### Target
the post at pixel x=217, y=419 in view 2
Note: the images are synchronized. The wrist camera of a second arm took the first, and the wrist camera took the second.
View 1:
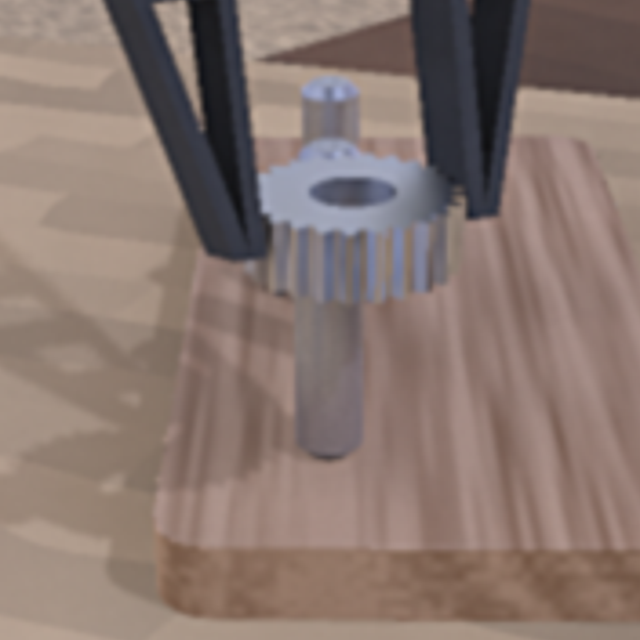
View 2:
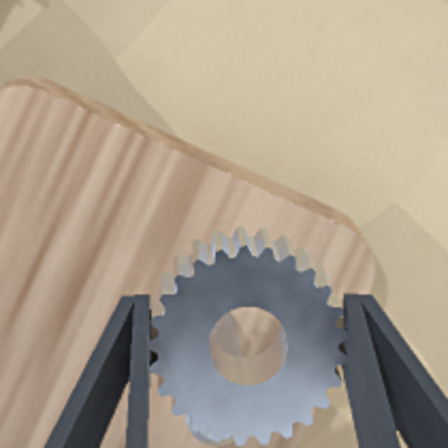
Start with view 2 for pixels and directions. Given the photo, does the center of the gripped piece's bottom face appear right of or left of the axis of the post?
Right
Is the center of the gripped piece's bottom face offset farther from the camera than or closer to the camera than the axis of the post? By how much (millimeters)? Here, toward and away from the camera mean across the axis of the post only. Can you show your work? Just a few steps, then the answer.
View 2: leading end at (243, 320), post at (217, 419)
View 1: leading end at (352, 259), post at (329, 224)
Let g be the gap along the axis, d the offset away from view 2's camera, and s the offset to the right in view 2
s ≈ 4.9 mm
In view 2 it looks -11.2 mm out along the axis: 0.44 g + 0.9 d - 0.03 s = -11.2
In view 1 it looks -3.8 mm out along the axis: 0.93 g + 0.32 d - 0.19 s = -3.8
Solving: g = 1.4 mm, d = -13.0 mm
So: 13.0 mm closer
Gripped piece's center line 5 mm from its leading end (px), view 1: (352, 217)
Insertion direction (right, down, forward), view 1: [0.03, 0.87, 0.49]
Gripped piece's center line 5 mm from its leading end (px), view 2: (246, 336)
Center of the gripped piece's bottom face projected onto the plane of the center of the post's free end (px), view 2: (243, 316)
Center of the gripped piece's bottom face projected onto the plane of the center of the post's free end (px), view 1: (352, 270)
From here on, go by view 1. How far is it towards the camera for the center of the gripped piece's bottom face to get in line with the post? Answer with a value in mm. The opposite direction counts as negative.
-13.6
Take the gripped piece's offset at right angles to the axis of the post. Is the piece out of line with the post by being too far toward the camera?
Yes
